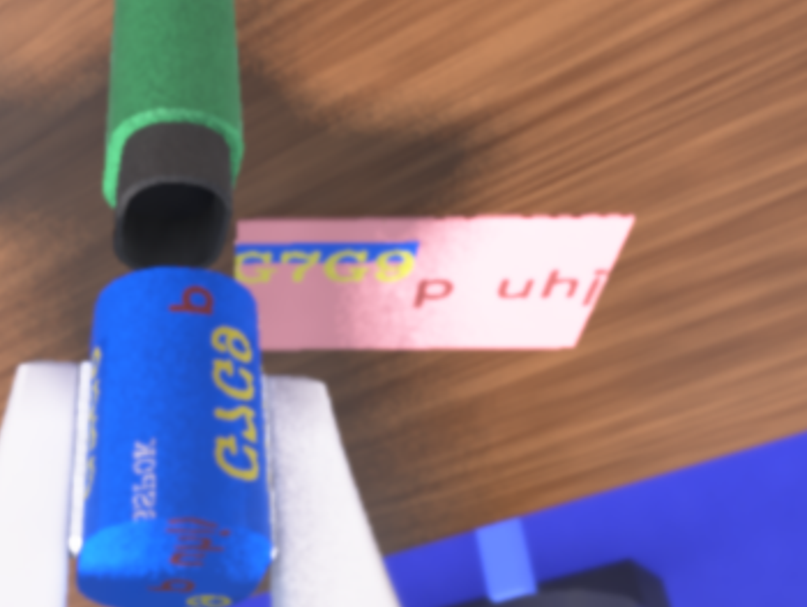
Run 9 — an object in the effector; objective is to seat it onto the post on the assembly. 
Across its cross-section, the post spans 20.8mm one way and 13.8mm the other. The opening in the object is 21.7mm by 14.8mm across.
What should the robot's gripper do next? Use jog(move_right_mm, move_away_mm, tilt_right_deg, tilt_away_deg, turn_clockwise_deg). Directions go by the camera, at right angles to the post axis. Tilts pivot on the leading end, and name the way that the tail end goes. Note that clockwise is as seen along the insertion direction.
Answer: jog(0.0, 0.0, 0, 0, 0)

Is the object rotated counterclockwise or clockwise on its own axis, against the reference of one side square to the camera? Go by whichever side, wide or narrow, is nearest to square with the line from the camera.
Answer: clockwise
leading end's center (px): (171, 327)
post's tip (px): (171, 228)
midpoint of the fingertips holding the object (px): (171, 377)
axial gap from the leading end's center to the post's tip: 14 mm
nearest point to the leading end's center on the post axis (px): (171, 327)
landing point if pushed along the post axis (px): (171, 228)
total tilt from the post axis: 0 degrees
